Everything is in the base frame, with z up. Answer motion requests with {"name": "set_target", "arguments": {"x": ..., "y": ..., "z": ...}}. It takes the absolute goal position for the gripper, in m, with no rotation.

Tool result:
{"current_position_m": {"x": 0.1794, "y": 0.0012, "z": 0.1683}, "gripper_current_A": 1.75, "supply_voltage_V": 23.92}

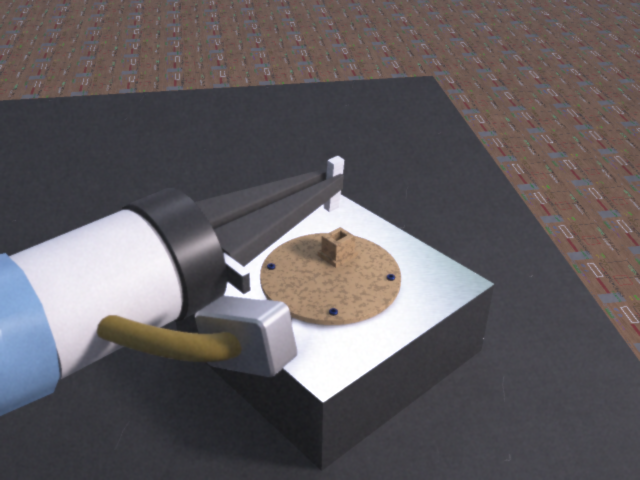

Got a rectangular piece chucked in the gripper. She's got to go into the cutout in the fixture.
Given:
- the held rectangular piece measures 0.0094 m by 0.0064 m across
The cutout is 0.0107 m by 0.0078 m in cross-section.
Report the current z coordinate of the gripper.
0.1683 m
